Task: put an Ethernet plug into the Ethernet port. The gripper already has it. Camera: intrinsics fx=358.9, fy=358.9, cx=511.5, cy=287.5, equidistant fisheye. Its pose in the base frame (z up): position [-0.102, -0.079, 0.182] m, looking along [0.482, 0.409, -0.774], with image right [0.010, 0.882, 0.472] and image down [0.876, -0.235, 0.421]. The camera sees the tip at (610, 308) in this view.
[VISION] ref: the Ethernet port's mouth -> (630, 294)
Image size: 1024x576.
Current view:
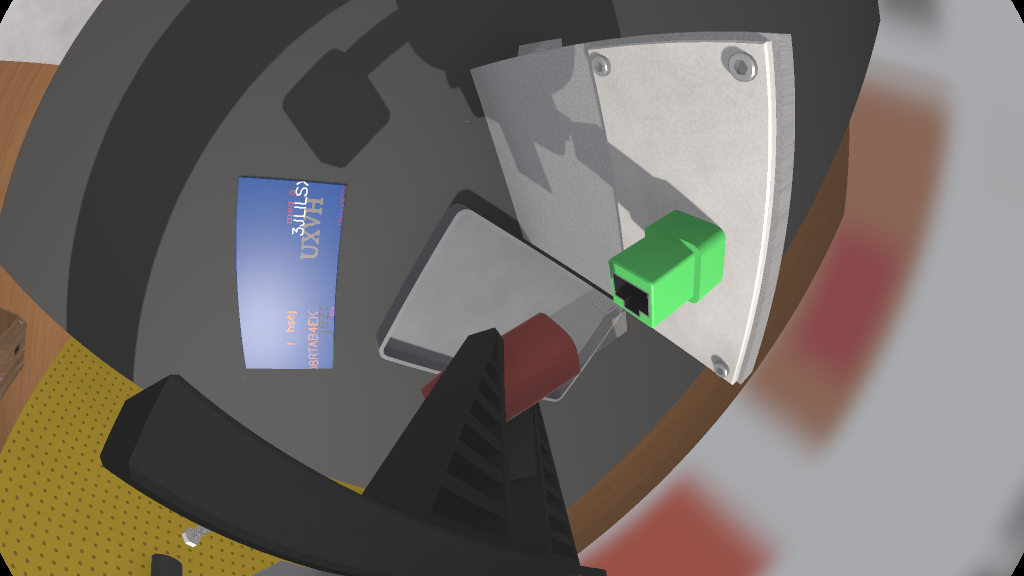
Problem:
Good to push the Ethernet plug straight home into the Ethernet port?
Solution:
Yes. It's lined up and straight, so guide it straight in.
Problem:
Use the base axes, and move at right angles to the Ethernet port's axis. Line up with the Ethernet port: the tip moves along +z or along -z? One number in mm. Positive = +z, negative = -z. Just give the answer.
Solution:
0.0
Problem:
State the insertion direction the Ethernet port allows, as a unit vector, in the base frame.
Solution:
[-0.30, 0.95, 0.00]
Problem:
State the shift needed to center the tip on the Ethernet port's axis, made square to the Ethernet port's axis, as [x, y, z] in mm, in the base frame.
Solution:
[-0.1, 0.0, 0.0]
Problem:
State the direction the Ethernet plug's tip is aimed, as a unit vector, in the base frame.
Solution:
[-0.30, 0.96, 0.00]
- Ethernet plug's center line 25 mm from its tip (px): (524, 365)
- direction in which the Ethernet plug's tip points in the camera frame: [0.84, -0.48, 0.25]
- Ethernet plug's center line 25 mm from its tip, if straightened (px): (524, 365)
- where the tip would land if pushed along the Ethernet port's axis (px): (630, 294)
